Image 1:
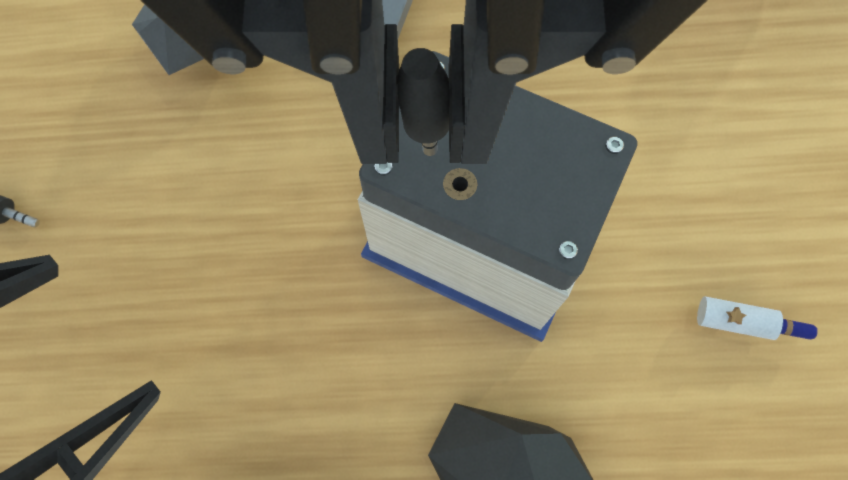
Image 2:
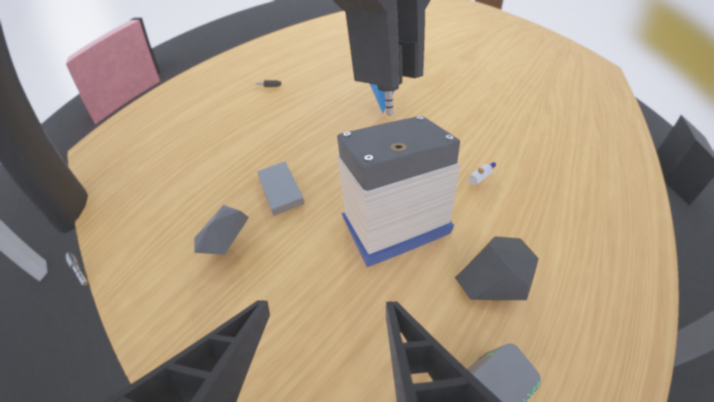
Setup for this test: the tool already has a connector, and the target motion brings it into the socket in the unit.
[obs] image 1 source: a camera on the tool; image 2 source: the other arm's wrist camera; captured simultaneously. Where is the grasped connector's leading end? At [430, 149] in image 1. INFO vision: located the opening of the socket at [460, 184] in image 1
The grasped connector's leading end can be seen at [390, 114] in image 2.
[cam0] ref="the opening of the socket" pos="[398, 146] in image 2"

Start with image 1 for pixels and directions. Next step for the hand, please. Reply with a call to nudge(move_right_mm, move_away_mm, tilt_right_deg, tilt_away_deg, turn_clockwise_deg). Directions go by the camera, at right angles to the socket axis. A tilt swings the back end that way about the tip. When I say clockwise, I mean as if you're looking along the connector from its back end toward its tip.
nudge(7.8, 0.9, 3, 0, 0)
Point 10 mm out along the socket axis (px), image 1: [462, 168]
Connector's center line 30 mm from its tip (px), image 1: [422, 83]
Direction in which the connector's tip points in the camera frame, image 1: [0.06, 0.30, 0.95]
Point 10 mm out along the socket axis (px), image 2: [398, 130]
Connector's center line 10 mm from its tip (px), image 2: [388, 95]
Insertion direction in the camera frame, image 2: [0.07, 0.77, 0.64]
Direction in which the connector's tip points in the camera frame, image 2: [0.11, 0.74, 0.67]
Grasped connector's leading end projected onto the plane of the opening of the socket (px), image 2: [390, 152]
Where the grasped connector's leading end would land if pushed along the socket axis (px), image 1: [429, 185]
